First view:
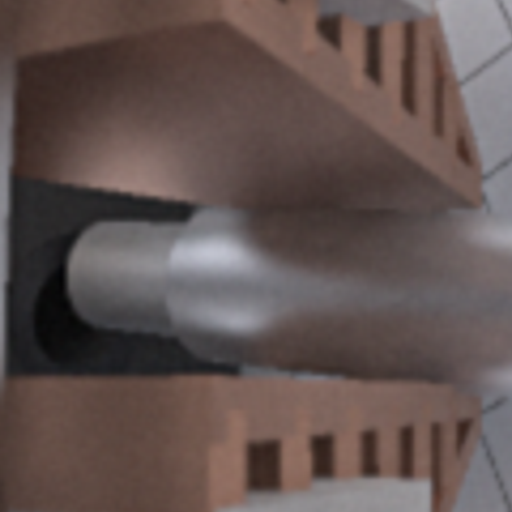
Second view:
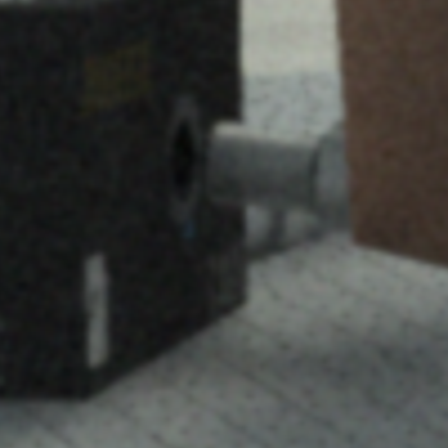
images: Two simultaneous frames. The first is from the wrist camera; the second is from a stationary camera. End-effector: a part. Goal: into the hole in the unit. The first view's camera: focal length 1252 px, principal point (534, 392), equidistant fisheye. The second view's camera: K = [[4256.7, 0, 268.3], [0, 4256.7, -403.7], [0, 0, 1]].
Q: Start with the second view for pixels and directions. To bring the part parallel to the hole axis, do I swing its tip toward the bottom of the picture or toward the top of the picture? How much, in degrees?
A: 6 deg down
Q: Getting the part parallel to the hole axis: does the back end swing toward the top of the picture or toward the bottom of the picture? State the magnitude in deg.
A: 6 deg up
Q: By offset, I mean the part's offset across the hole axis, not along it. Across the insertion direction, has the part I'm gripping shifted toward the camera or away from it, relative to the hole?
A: It has shifted away from the camera.
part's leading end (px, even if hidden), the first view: (96, 273)
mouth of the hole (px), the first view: (77, 316)
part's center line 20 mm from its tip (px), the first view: (282, 288)
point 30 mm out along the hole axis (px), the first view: (341, 331)
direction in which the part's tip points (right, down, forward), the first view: [-0.88, -0.11, 0.46]
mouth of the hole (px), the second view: (183, 159)
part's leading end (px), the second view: (207, 160)
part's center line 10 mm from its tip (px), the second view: (295, 171)
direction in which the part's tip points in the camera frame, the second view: [-0.95, -0.08, 0.29]
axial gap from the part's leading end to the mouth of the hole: 2 mm
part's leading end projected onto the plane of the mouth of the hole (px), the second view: (193, 160)
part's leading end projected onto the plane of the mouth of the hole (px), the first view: (85, 273)
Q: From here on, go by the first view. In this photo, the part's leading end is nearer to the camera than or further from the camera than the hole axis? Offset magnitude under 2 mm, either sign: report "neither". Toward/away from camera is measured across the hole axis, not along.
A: neither
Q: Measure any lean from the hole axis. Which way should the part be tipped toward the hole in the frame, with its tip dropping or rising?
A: dropping
